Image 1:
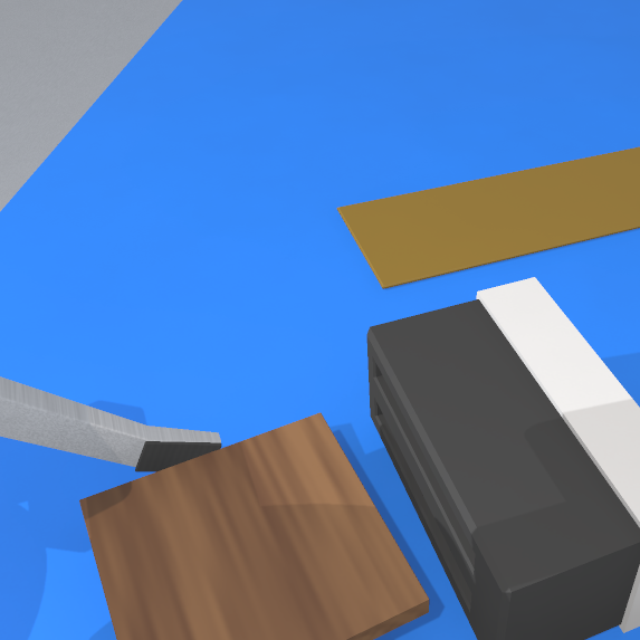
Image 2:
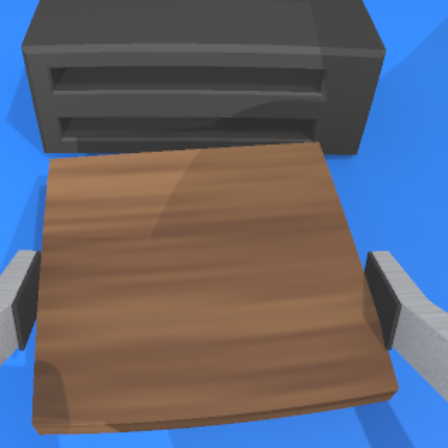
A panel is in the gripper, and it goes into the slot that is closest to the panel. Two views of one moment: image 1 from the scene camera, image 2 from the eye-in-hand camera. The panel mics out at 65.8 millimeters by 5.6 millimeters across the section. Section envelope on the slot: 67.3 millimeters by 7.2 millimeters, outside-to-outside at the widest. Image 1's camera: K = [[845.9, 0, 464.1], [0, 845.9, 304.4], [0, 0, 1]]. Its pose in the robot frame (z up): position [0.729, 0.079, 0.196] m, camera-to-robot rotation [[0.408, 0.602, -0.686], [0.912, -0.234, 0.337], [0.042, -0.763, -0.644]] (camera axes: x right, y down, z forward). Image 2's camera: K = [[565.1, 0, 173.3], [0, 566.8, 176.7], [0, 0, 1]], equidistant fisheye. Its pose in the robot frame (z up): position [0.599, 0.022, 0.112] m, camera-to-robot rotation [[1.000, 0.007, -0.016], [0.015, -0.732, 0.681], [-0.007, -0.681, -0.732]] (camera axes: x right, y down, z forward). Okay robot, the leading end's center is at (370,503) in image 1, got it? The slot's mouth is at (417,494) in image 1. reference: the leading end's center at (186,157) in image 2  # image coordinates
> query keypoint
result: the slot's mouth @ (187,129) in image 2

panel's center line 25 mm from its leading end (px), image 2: (197,240)
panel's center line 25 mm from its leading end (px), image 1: (277,542)
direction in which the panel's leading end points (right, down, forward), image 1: [0.87, -0.29, 0.40]
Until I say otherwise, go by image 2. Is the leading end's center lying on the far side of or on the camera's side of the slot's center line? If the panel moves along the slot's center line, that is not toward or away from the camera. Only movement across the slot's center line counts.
camera's side
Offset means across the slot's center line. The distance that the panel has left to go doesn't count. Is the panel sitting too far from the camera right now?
No
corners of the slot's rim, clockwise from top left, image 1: (374,399), (470,592), (469,609), (375,416)
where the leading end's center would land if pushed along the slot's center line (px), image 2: (186,121)
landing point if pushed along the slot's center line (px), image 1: (417,487)
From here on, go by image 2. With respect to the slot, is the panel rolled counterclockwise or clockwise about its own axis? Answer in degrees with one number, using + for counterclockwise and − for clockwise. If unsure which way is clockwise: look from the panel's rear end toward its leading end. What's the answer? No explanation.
0
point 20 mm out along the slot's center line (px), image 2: (187,186)
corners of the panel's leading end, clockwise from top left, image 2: (49,158), (318,141), (314,157), (53,174)
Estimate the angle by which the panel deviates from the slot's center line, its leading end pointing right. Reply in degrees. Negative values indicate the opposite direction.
-5
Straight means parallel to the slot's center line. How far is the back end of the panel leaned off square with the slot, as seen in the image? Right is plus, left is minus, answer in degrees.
5°
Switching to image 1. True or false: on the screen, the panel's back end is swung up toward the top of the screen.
False
